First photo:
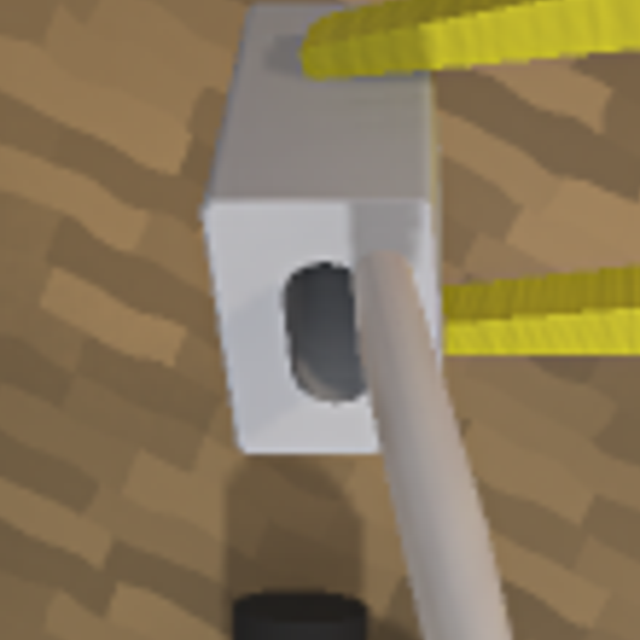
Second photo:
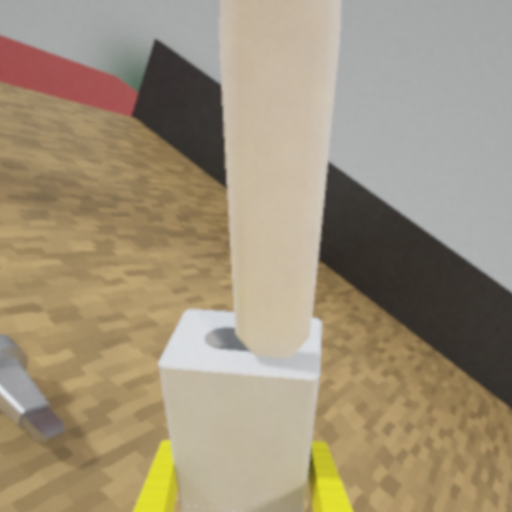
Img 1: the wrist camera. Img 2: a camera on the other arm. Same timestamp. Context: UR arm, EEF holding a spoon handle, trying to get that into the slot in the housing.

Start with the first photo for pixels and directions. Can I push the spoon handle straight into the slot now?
Not yet. Tilt the spoon handle's back end 9° left, pivoting on its leading end. Shift the spoon handle 4 mm left and 6 mm farther from the camera. Then slide it straight in.

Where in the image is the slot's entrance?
(330, 335)

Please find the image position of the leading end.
(379, 290)

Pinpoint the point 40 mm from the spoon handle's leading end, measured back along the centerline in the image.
(451, 571)

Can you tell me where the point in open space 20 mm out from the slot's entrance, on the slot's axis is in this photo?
(318, 463)

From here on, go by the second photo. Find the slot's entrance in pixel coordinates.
(245, 339)

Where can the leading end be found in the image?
(272, 350)

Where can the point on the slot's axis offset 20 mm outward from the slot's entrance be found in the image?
(244, 224)

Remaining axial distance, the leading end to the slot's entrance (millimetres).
1 mm

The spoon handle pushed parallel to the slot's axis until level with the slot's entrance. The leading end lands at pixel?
(271, 356)

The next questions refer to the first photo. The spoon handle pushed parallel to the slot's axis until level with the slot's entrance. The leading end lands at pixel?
(379, 283)

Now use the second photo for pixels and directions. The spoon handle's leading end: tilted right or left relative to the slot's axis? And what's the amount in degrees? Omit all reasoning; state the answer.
right, 1°

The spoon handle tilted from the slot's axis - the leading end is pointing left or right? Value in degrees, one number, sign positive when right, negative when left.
+1
